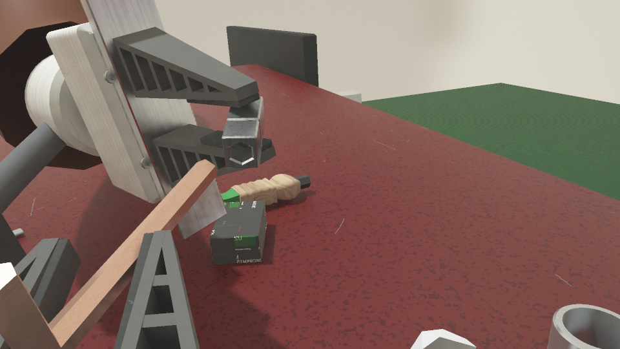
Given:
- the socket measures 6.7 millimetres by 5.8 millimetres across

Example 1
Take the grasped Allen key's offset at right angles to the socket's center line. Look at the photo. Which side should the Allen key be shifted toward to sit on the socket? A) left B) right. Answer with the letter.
B
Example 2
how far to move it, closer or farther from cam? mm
closer, 5.5 mm
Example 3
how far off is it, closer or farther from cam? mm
farther, 5.5 mm
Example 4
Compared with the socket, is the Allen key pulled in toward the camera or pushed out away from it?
Pushed out
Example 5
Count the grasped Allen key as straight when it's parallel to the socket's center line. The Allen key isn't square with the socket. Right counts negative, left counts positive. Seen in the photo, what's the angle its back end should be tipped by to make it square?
-18°
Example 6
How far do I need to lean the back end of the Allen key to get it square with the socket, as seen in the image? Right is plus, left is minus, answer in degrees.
18°
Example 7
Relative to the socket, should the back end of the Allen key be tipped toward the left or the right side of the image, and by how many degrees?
Toward the right side, 18 degrees
